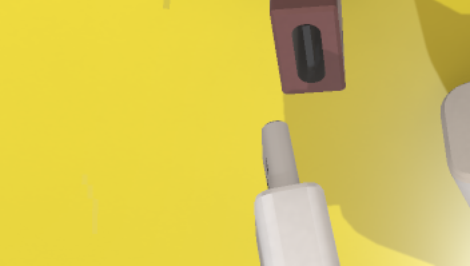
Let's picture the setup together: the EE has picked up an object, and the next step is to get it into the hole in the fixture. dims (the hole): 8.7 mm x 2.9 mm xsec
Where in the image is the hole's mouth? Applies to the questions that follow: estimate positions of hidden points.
(308, 54)

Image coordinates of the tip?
(274, 141)

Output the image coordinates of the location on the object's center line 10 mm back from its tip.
(294, 241)

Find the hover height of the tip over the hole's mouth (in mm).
10.6 mm

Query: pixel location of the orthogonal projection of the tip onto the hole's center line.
(310, 137)

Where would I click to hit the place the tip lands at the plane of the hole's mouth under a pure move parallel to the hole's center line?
(276, 58)

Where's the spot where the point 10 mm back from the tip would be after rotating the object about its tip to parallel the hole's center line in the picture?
(273, 233)

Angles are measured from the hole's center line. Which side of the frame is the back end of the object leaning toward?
Right

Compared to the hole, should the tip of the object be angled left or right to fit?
Right.

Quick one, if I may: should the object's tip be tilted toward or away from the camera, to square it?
Away

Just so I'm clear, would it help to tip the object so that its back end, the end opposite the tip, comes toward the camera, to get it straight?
Yes

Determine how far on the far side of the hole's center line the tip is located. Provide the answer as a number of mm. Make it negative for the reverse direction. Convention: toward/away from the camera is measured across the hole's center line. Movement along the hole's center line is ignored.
0.6

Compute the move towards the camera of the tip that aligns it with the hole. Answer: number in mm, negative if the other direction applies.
0.6

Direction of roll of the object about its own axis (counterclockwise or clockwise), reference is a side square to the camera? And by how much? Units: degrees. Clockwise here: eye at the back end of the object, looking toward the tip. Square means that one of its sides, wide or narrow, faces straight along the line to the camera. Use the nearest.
Clockwise, 5°

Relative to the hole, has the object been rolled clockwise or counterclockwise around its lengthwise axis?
Clockwise

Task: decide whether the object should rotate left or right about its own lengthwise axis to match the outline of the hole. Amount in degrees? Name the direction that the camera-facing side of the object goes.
Left, 5°
